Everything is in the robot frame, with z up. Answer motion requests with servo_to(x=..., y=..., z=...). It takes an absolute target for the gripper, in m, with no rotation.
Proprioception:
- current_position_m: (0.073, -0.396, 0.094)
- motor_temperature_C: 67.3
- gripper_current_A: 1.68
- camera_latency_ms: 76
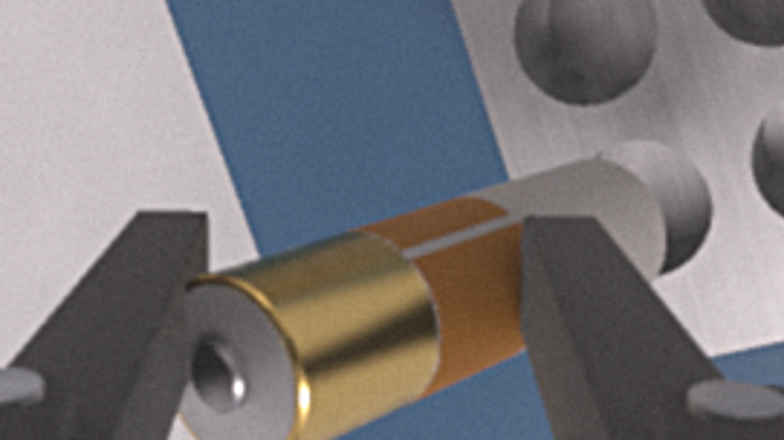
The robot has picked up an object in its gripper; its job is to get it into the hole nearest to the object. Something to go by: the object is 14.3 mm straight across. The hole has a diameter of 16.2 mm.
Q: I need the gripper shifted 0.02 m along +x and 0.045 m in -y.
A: servo_to(x=0.093, y=-0.441, z=0.094)
